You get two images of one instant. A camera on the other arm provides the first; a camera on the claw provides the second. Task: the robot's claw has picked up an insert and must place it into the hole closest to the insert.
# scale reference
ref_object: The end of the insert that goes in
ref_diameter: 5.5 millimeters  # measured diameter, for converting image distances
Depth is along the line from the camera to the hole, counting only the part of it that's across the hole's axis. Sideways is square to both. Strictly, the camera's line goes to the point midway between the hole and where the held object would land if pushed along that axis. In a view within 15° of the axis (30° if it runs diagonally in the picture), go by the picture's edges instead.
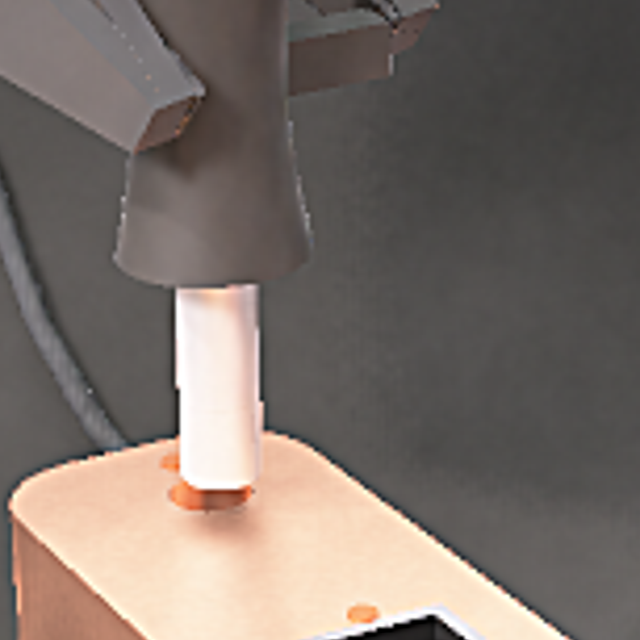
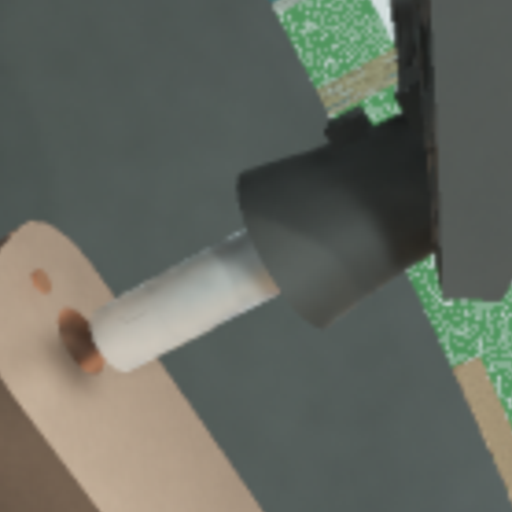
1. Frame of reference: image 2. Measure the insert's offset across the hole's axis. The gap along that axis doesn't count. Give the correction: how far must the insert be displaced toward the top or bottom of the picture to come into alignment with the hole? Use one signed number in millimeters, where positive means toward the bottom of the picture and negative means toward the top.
-1.1 mm
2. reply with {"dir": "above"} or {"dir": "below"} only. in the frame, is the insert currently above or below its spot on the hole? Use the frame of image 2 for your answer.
{"dir": "below"}
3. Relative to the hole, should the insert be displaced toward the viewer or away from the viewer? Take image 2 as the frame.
Toward the viewer
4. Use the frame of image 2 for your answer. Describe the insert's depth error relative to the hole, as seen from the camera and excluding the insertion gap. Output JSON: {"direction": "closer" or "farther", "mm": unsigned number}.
{"direction": "farther", "mm": 0.7}
